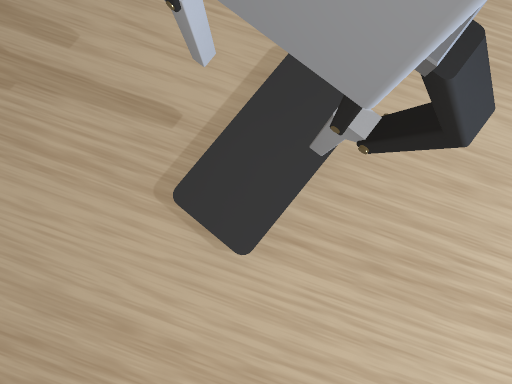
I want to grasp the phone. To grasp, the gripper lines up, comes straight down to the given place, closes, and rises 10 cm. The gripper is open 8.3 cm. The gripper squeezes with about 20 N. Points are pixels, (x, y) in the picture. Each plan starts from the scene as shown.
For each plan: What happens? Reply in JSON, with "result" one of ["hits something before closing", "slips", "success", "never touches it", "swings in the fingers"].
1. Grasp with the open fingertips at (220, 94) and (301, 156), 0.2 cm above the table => {"result": "hits something before closing"}
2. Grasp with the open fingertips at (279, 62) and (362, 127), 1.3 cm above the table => {"result": "never touches it"}
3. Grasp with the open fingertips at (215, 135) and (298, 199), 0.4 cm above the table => {"result": "success"}
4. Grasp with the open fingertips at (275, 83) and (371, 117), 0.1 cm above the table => {"result": "hits something before closing"}
